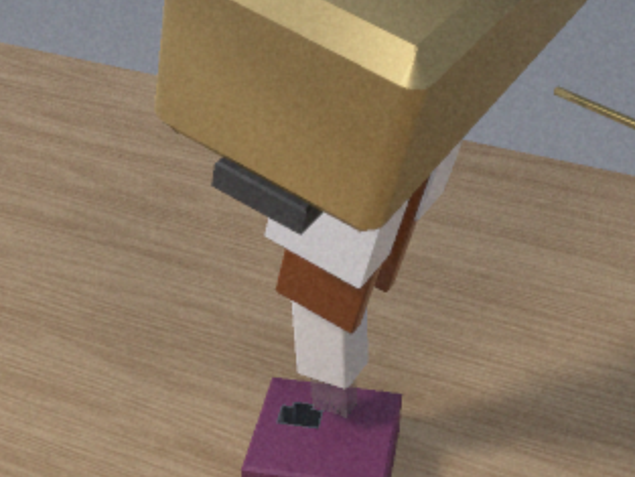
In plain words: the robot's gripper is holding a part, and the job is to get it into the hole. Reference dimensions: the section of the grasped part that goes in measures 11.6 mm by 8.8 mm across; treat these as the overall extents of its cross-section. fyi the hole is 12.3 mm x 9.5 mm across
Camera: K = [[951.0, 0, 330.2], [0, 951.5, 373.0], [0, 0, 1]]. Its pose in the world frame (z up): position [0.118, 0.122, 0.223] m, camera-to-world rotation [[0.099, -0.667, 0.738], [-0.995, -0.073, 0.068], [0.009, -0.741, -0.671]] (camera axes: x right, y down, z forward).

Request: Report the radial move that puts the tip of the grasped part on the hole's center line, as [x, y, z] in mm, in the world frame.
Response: [0.6, 10.6, 0.0]
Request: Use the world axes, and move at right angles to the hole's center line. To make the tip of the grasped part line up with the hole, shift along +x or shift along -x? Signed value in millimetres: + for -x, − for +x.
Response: -1
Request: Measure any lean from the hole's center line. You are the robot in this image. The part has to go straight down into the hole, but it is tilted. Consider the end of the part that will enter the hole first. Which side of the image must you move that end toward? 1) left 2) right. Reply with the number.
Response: 1
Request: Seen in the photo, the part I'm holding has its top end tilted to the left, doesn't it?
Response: Yes
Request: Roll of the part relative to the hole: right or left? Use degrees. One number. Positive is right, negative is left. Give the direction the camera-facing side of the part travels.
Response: -18
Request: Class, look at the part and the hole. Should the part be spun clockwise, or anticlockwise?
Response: anticlockwise
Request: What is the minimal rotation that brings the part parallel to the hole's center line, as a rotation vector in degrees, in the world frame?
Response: [3, -1, 0]
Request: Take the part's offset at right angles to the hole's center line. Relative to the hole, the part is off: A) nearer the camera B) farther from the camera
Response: A
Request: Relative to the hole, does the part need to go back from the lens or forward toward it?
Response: Back from the lens, 2 mm.
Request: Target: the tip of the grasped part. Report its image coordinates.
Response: (334, 405)
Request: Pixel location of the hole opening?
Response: (299, 416)
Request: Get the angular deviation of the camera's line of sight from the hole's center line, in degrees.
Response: 45°
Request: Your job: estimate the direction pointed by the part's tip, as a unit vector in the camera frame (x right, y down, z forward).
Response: [0.04, 0.75, 0.66]
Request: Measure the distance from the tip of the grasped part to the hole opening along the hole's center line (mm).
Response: 6 mm
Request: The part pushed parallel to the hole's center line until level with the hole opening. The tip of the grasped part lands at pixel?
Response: (334, 420)
